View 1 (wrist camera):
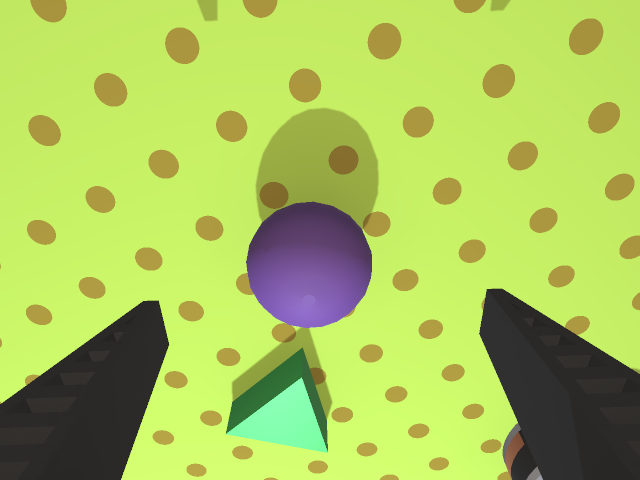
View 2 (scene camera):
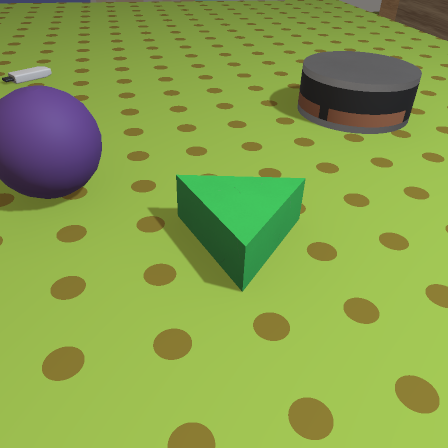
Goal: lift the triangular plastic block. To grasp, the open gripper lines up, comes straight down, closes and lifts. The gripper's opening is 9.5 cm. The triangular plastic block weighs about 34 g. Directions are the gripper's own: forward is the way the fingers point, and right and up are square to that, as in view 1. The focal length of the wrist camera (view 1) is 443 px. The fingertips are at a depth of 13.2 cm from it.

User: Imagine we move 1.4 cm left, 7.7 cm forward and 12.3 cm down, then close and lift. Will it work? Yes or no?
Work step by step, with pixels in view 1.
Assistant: Open fingertips: (221, 411) and (385, 406)
Their height above the table: 1.4 cm
Way in: clear.
The fingers overlap it by 0.9 cm from their tips.
Width at the pads: 5.4 cm
Once gripped, the pads press on it about 10° from head-on.
Weight: about 34 g
Center of mass: (286, 406), 0.6 cm horizontally from the middle of where it's gripped
The pads can hold that.
Answer: Yes
